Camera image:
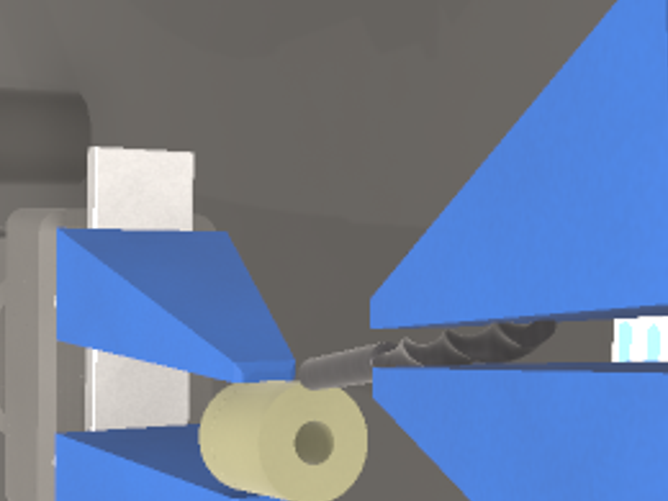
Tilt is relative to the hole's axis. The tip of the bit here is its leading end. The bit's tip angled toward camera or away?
away
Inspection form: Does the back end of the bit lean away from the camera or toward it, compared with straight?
The back end leans 9° toward the camera.
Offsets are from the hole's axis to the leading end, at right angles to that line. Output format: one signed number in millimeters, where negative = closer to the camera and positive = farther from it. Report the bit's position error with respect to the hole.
-1.4
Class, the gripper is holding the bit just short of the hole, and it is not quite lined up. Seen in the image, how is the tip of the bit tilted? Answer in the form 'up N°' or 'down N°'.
down 3°
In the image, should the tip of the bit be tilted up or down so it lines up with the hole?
up
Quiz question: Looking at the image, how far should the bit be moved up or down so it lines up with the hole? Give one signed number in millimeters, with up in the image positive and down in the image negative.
-10.4 mm
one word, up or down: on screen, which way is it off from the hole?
up
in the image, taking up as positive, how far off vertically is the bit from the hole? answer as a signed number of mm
+10.4 mm
